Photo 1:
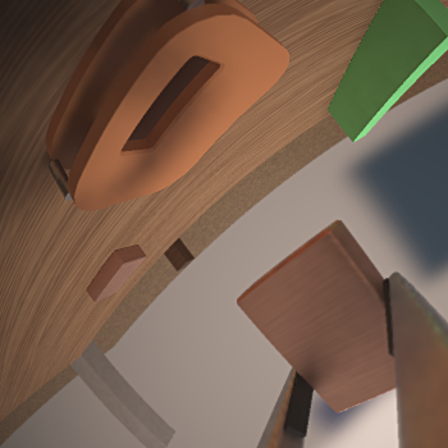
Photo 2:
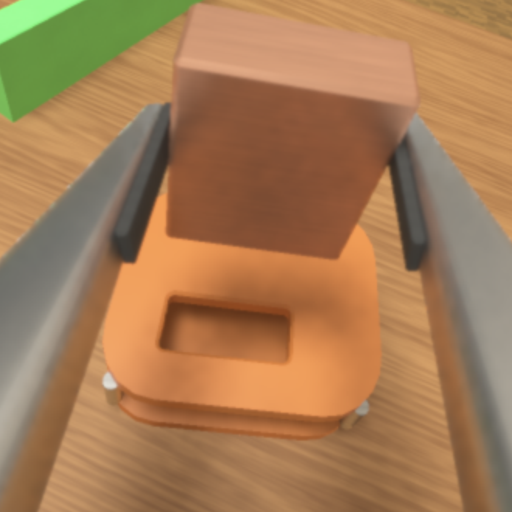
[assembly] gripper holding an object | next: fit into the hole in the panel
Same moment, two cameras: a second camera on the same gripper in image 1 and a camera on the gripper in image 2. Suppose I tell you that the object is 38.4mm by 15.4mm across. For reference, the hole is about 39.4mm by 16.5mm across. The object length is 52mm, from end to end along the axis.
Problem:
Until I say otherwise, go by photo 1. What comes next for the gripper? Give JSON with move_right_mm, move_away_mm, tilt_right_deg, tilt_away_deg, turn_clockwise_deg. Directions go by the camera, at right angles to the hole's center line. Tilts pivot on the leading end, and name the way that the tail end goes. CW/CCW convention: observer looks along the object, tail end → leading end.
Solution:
{"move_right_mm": -0.1, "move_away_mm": -0.1, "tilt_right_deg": 0, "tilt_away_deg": 0, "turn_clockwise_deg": 0}
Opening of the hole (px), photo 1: [169, 108]
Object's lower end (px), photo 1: [284, 259]
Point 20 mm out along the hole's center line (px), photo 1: [200, 150]
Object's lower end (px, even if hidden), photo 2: [256, 220]
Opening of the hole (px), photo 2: [227, 326]
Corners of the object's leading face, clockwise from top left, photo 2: [182, 183], [334, 206], [334, 258], [169, 235]
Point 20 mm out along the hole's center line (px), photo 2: [235, 299]
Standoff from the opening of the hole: 63.1 mm
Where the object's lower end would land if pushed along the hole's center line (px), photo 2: [227, 326]
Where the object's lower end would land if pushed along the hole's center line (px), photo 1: [169, 108]
